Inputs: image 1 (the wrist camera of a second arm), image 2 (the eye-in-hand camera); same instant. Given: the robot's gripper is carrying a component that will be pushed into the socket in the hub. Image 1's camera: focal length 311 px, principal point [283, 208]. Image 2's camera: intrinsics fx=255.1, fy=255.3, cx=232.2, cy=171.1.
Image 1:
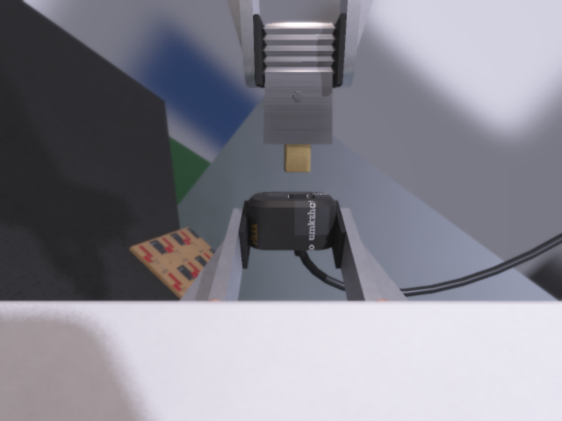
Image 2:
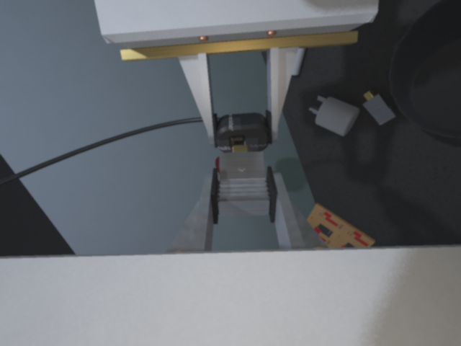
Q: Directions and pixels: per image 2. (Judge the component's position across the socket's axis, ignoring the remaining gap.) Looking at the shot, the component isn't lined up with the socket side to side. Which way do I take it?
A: Left

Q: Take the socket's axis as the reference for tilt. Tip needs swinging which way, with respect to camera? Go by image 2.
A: Toward the camera.

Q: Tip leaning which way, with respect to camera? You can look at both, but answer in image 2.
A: Away from the camera.
